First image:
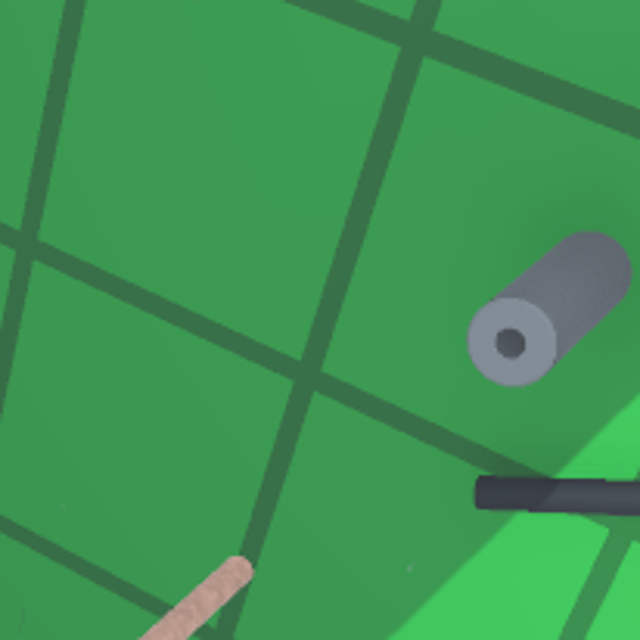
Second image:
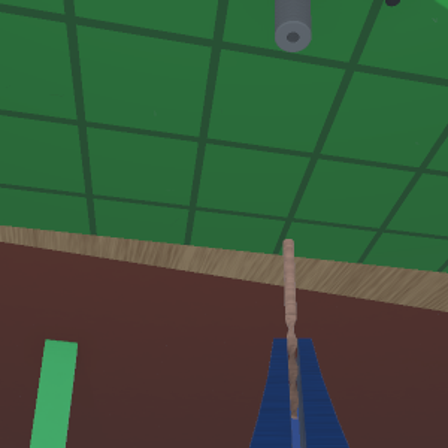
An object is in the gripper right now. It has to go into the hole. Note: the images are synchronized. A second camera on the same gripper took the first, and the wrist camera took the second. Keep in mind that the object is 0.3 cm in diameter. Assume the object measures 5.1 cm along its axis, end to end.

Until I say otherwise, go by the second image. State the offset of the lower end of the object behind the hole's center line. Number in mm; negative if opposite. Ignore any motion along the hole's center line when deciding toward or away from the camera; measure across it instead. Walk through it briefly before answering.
The second image: leading end at (288,240), hole at (293,37)
The first image: leading end at (240,567), hole at (510,343)
Let g be the gap along the axis, d the offset away from the second image's camera, and s the offset to the right in the second image
s ≈ -2.4 mm
In the second image it looks 50.1 mm out along the axis: 0.66 g + 0.75 d + 0.01 s = 50.1
In the first image it looks -1.4 mm across the axis (down is positive): -0.78 d + 0.63 s = -1.4
Solving: g = 76.1 mm, d = -0.1 mm
Answer: -0.1
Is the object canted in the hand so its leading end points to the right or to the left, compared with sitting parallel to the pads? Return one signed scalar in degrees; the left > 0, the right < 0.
1
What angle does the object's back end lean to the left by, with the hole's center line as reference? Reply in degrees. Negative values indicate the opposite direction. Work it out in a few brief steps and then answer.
Leading end at (288,240)
50 mm back along its center line: (294,414)
If it were straight, that would be at (290,414)
The difference has a component of 3.5 px to the right
At about 4.03 px/mm, that's 3.5 / 4.03 = 0.9 mm
Its back end leans asin(0.9 / 50) = 1° that way, so its leading end points to the left
Answer: -1
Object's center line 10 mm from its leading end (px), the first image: (193,611)
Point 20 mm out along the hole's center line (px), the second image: (294,85)
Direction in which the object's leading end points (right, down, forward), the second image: [-0.02, -0.93, 0.37]
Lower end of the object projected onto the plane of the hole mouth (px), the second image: (285,37)
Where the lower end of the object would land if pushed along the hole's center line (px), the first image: (513,326)
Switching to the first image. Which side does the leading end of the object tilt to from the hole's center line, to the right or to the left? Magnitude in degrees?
0°
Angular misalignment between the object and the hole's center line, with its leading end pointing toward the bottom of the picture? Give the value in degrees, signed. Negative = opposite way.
-1
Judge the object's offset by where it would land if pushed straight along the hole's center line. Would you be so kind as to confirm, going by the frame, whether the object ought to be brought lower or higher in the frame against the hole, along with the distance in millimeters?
Lower, 2.4 mm
